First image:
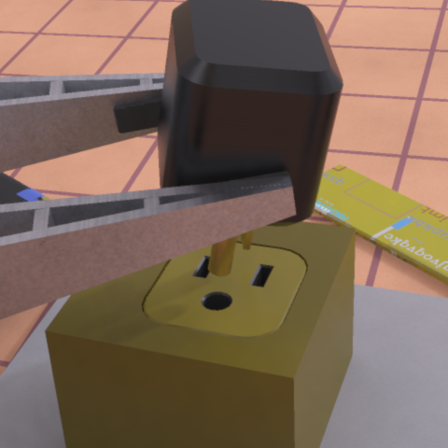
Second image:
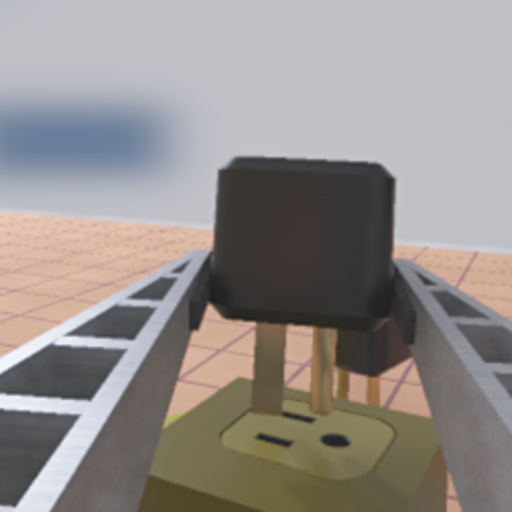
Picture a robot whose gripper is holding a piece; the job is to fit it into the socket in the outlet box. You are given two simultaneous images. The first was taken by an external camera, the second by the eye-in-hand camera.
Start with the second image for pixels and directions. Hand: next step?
Tilt the piece's tail end 11° closer to the camera, pivoting on its tip. Twist it 23° clockwise, as seen from its tail end. Move the piece 4 mm right and 1 mm farther from the camera. Then guide it straight in.
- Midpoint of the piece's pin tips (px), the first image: x=217, y=254
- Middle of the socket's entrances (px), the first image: x=225, y=284
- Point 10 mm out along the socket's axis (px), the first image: x=223, y=245
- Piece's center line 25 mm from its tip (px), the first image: x=234, y=152
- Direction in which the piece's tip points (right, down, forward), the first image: [-0.08, 0.81, 0.58]
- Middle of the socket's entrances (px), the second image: x=308, y=433
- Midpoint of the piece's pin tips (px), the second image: x=291, y=409
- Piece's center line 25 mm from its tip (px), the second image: x=298, y=288
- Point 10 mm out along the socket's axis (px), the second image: x=309, y=387
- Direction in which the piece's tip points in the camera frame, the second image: [-0.07, 0.99, -0.08]
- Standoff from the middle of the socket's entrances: 5 mm
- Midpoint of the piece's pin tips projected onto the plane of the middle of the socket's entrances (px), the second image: x=291, y=435
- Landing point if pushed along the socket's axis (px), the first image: x=218, y=275
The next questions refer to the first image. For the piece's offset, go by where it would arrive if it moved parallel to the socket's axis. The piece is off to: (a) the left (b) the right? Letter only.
a
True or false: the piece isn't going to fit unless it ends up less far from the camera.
True
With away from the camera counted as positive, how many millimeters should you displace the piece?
-4 mm
